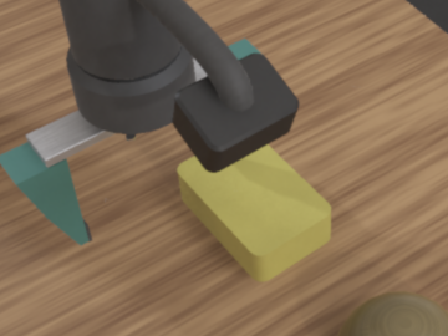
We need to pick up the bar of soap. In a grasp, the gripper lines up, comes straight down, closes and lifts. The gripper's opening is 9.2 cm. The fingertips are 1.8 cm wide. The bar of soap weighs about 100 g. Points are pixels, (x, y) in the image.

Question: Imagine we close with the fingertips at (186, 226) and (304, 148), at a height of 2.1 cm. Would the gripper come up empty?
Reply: No
